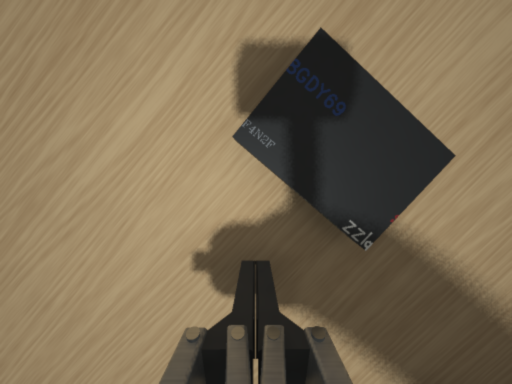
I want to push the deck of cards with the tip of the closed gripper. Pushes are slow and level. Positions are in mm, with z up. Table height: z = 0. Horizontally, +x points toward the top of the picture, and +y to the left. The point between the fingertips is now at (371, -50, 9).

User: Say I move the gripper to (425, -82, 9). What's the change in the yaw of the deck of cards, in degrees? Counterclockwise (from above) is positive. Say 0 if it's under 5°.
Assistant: 0

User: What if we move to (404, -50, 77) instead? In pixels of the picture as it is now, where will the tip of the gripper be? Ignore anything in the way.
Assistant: (255, 300)
